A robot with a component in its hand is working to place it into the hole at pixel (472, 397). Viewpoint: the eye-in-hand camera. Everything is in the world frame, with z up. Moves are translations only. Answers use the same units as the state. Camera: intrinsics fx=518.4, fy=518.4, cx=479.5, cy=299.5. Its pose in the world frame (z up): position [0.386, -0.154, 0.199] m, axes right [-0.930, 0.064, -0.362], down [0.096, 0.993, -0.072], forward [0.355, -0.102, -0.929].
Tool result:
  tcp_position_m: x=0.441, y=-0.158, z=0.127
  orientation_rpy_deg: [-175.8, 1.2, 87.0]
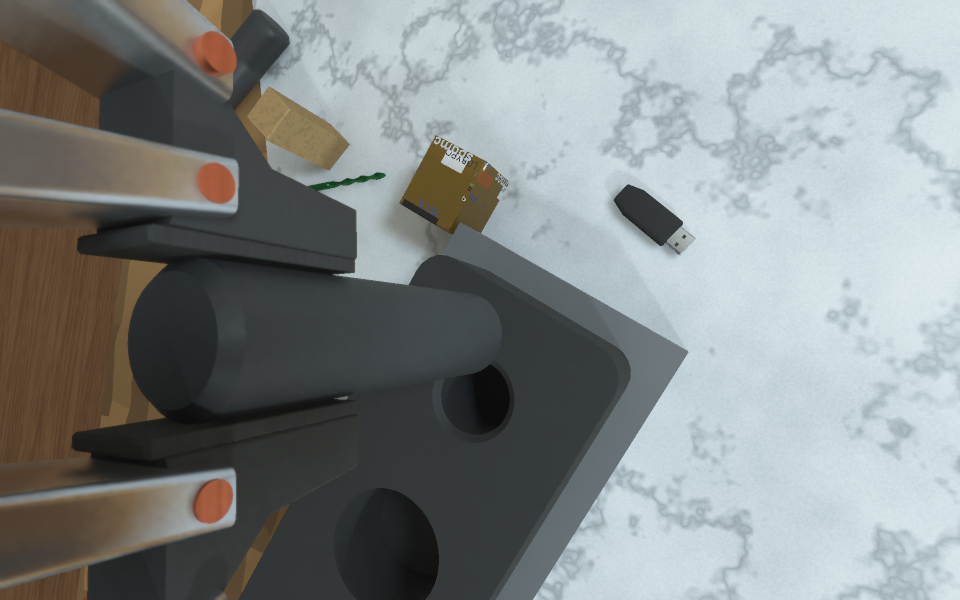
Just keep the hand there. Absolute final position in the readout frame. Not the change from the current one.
x=0.441, y=-0.158, z=0.127

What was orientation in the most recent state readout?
[-175.8, 1.2, 87.0]

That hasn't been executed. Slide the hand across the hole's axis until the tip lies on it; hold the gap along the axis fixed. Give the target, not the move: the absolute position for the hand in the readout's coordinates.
x=0.449, y=-0.140, z=0.127
